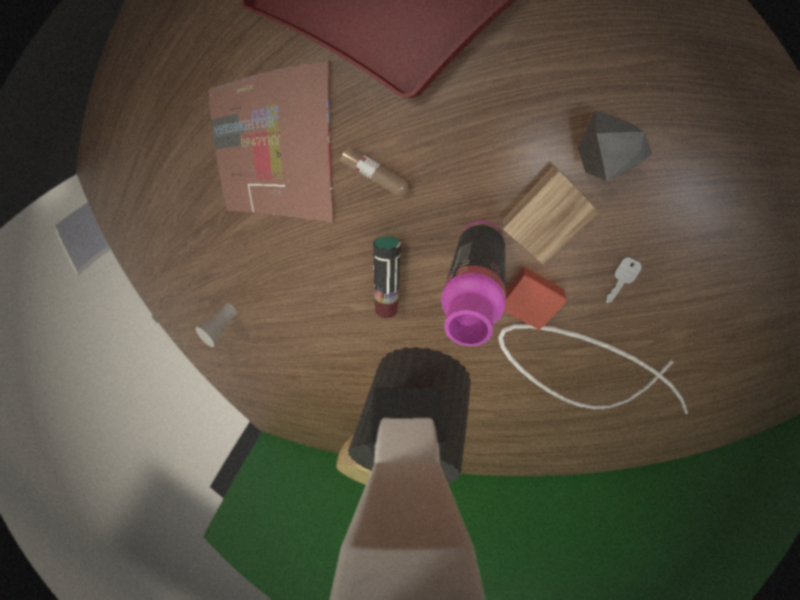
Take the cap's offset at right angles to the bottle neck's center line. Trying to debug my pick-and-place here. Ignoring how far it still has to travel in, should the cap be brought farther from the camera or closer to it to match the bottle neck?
Farther
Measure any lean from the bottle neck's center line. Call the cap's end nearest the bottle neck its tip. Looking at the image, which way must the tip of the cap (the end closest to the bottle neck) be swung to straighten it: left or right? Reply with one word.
right
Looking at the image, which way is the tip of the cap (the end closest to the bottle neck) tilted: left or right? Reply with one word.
left
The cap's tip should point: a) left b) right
b
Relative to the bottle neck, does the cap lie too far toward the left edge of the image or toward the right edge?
It lies too far toward the left edge.
